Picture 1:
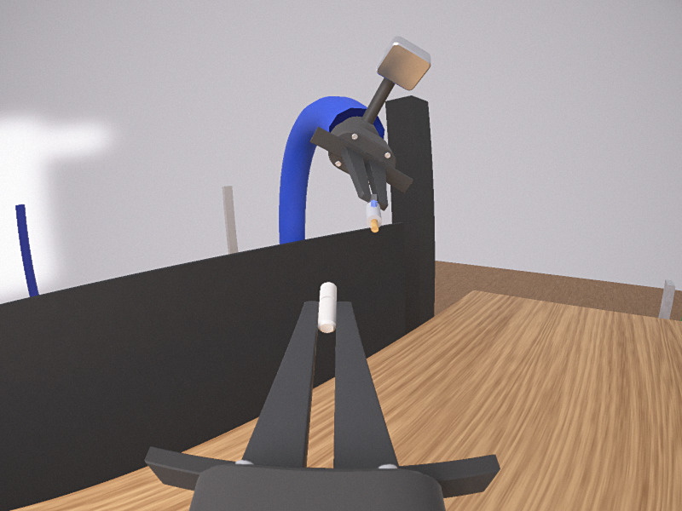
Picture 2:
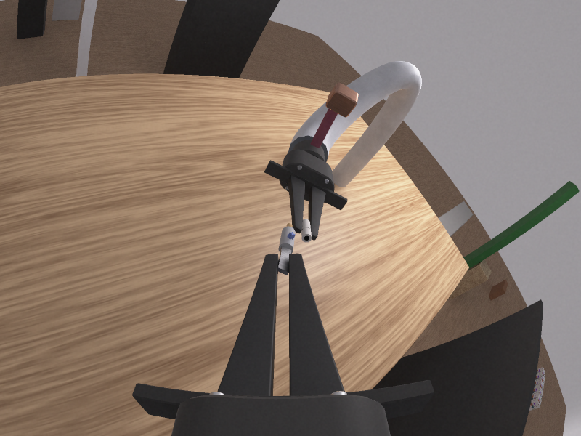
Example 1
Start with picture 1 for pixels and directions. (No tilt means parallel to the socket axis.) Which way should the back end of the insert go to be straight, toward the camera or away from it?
Toward the camera, by 2°.
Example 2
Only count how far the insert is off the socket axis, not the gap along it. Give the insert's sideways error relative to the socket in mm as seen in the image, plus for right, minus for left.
+25.4 mm
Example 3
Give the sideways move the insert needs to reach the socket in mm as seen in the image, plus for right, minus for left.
-25.4 mm
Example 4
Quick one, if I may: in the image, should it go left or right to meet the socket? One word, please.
left
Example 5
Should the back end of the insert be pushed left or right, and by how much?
Left, 3°
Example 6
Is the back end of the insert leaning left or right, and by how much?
Right, 3°
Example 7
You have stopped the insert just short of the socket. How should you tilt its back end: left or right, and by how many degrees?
Left, 3°
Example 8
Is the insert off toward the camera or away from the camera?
toward the camera
